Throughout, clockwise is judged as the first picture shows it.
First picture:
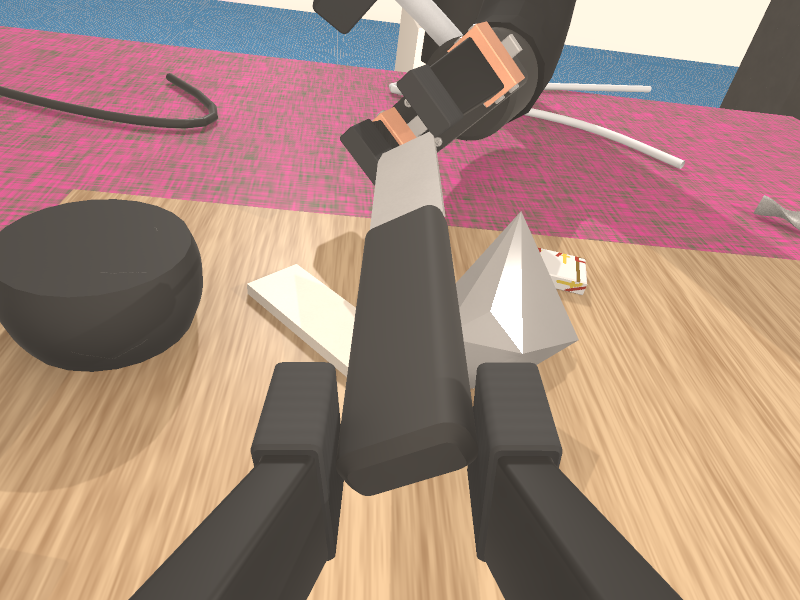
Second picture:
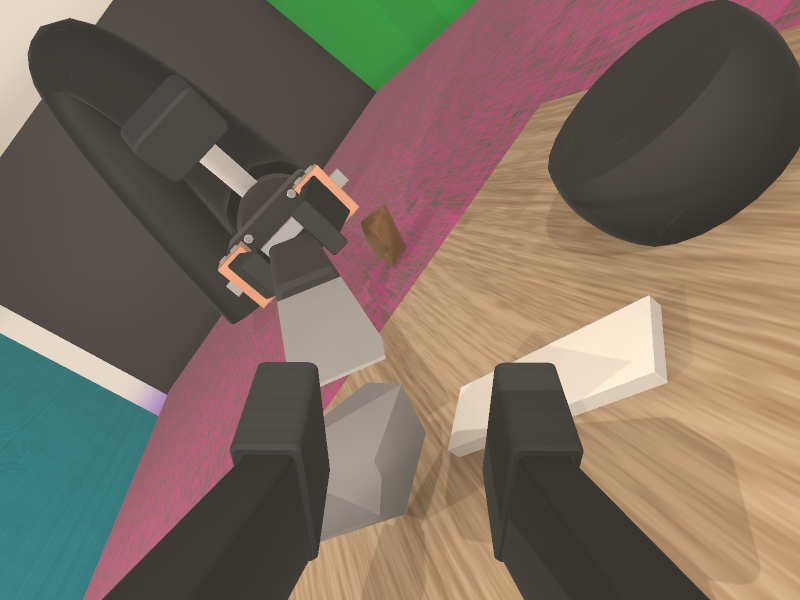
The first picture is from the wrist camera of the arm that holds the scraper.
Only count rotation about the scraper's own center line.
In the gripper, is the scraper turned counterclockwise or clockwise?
counterclockwise

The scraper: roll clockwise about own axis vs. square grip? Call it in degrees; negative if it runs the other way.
-25
